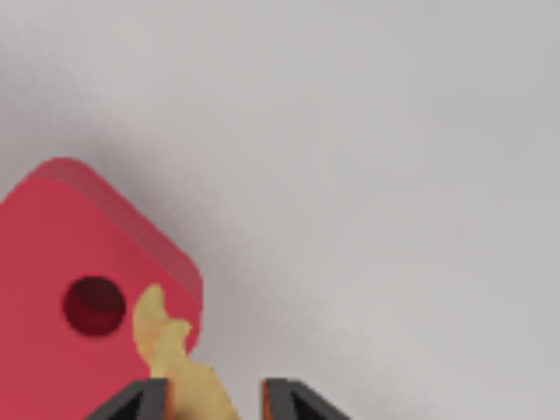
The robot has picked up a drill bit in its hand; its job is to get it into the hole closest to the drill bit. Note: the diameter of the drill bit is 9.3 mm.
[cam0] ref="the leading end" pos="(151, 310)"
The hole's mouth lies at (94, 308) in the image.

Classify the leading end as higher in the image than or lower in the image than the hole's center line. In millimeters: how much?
2.4 mm higher
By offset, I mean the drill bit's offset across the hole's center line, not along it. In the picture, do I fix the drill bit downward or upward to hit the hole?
Fix it downward in the picture.
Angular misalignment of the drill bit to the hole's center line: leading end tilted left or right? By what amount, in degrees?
10 degrees left
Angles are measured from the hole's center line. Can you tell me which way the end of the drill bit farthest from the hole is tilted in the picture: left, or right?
Right
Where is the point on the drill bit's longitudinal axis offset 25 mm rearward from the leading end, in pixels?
(171, 353)
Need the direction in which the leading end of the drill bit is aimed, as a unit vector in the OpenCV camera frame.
[-0.11, -0.37, 0.92]
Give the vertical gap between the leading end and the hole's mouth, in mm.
10.0
